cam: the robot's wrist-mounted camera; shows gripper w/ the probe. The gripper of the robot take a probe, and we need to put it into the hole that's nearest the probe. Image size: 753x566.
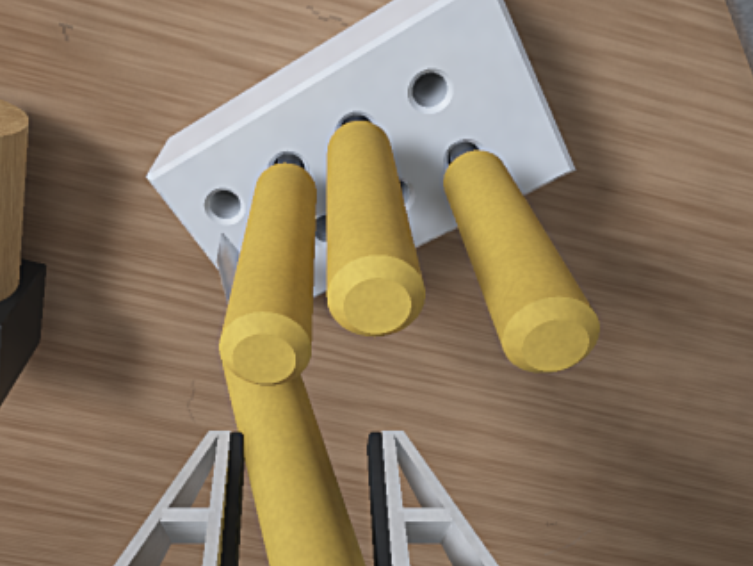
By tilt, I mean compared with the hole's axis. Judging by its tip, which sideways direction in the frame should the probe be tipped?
Right
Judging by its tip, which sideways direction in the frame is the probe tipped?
Left
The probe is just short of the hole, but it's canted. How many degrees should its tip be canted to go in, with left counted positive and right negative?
-20°
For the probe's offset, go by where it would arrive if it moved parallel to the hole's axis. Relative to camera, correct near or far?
Near
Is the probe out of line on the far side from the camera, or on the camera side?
On the far side from the camera, 1.6 mm.
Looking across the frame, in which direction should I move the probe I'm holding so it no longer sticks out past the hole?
To the left.
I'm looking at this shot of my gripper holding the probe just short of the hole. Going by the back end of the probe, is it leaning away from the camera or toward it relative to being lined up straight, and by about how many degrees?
Away from the camera, 6°
